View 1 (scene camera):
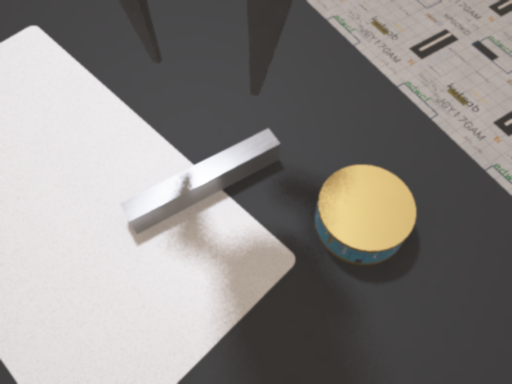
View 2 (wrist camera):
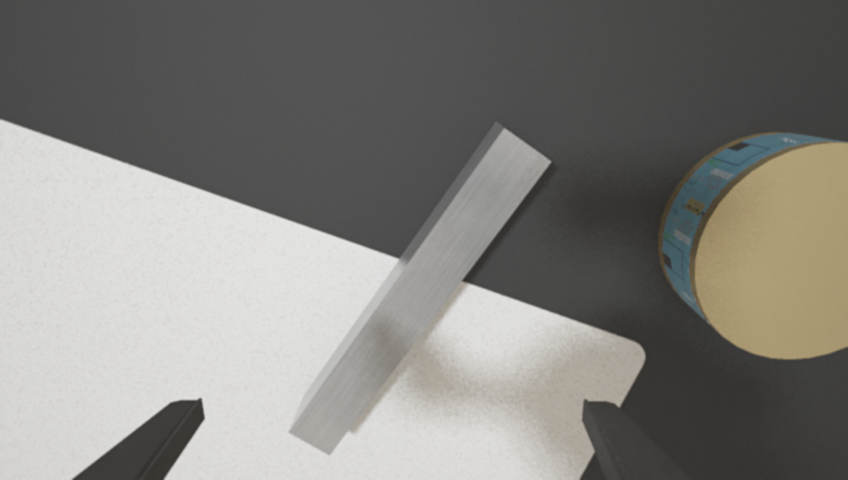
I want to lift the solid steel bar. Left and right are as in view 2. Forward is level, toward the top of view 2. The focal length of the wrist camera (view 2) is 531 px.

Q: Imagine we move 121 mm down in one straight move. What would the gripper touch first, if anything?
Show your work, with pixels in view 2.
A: Path of the gripper's tip: (391, 408) to (415, 236)
Height above the table: 132 mm to 11 mm
Nothing is in the way.
Answer: Nothing
